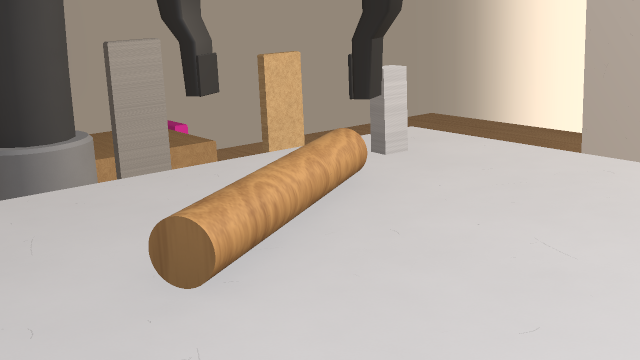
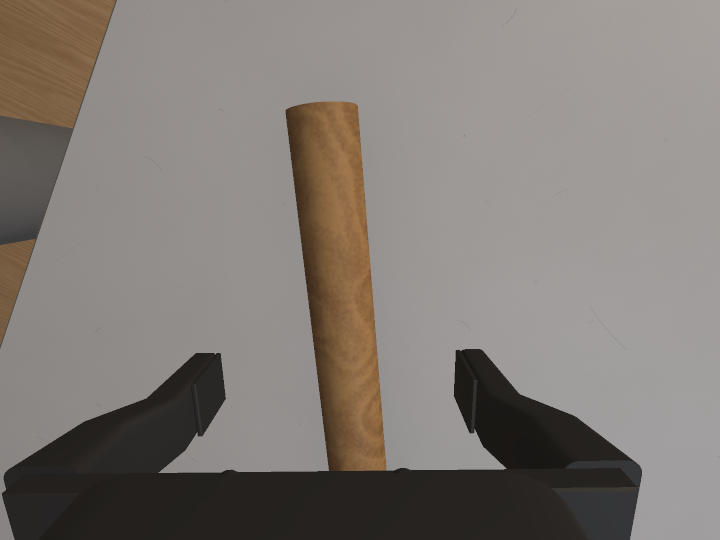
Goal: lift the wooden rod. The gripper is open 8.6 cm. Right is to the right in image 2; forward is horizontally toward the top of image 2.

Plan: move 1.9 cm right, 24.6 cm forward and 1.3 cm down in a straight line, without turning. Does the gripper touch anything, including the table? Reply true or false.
false
